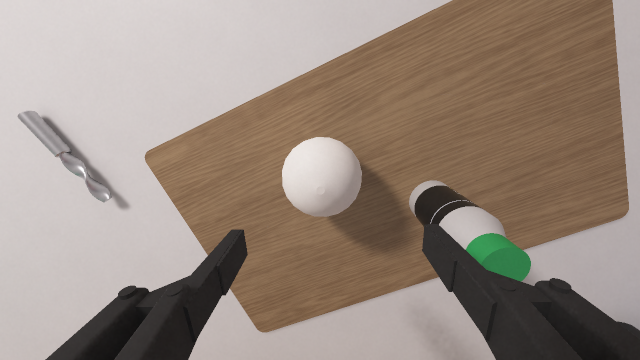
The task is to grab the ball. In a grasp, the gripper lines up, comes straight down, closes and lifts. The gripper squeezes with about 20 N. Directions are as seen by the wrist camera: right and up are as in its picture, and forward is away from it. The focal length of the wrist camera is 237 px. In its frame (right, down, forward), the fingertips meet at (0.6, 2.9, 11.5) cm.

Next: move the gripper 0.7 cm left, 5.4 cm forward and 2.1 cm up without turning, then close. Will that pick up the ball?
No

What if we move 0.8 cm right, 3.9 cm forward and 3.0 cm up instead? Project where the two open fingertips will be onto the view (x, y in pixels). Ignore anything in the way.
(277, 181) and (409, 177)

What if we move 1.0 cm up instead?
(246, 222) and (423, 217)

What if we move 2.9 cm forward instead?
(260, 229) and (401, 226)

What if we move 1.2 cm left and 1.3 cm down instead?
(222, 267) and (398, 263)
